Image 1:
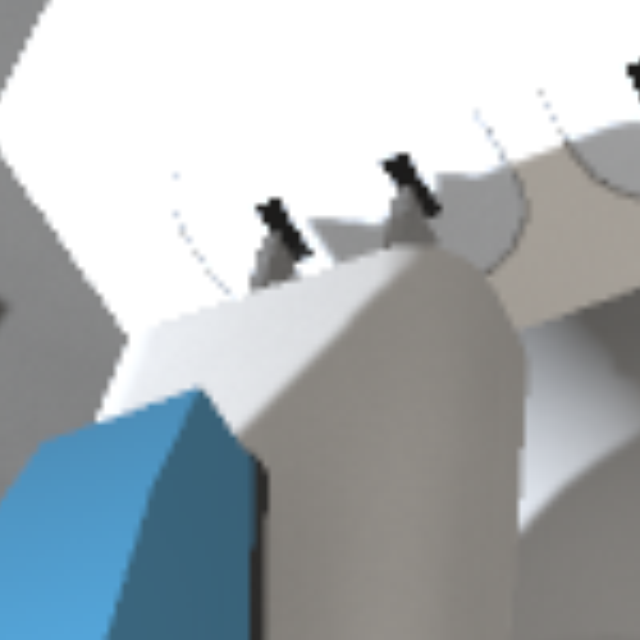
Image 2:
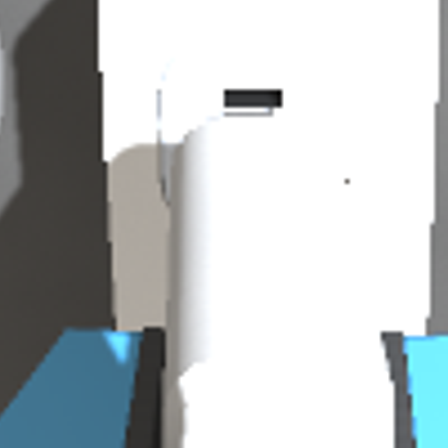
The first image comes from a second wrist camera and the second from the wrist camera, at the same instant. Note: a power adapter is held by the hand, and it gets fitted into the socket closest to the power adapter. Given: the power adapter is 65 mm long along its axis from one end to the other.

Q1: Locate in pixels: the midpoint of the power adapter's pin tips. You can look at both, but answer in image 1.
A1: [350, 237]

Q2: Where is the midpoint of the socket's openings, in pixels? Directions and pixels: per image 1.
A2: [347, 209]

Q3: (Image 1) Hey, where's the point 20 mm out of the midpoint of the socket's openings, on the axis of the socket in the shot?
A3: [319, 354]

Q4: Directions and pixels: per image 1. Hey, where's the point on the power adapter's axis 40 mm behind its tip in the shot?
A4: [281, 540]

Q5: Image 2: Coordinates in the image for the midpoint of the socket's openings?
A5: [253, 142]

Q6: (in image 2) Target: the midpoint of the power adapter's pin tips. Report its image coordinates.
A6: [246, 156]

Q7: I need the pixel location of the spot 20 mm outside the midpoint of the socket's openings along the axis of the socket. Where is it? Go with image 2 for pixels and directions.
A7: [248, 215]

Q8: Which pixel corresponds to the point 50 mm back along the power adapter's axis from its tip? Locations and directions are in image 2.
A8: [268, 397]

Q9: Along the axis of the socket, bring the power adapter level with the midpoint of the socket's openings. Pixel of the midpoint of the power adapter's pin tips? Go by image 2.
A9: [247, 144]

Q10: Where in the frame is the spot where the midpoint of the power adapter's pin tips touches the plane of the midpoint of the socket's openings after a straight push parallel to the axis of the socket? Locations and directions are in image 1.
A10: [354, 214]

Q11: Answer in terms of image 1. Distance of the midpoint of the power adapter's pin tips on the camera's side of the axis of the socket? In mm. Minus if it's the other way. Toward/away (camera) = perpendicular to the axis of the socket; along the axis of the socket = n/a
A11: -0.4

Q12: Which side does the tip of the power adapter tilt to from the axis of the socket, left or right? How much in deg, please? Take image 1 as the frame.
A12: Right, 1°

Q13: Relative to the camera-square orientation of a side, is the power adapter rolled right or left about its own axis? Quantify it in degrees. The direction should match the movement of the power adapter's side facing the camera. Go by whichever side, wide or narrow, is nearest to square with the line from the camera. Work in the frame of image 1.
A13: Left, 35°

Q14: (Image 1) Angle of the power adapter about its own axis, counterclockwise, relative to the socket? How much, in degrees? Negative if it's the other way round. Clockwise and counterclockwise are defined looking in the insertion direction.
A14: -1

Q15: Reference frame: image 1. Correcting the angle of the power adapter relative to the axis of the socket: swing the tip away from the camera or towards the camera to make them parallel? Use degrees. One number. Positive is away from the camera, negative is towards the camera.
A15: -4

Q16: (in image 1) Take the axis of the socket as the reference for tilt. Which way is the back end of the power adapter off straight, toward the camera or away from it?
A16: Toward the camera, by 4°.
